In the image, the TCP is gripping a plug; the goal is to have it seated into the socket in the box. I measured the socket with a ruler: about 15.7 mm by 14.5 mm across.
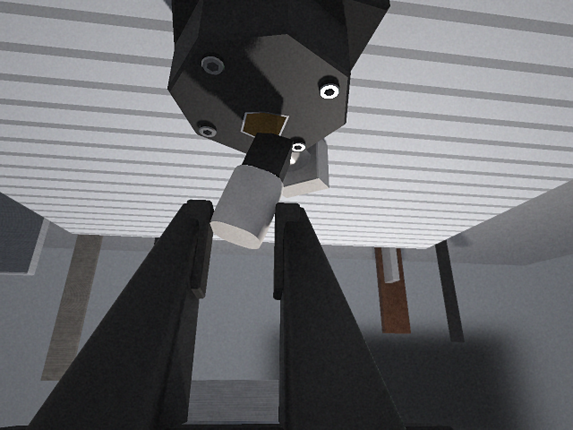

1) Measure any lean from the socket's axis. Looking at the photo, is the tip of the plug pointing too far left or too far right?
It's pointing too far right.
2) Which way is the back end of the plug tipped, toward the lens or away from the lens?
Toward the lens
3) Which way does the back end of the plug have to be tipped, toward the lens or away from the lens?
Away from the lens
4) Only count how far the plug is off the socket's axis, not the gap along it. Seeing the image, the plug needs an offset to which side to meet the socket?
The left
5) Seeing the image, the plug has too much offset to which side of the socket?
The right
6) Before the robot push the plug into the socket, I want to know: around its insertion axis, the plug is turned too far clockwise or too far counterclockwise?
Too far counterclockwise
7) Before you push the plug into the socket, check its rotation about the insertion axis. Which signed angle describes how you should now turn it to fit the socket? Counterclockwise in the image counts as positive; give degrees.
-12°
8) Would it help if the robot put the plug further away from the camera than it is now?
No
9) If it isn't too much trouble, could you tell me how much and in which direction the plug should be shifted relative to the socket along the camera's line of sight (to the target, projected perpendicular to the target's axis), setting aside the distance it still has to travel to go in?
2.1 mm toward the camera
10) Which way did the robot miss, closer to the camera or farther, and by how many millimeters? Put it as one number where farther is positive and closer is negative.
+2.1 mm
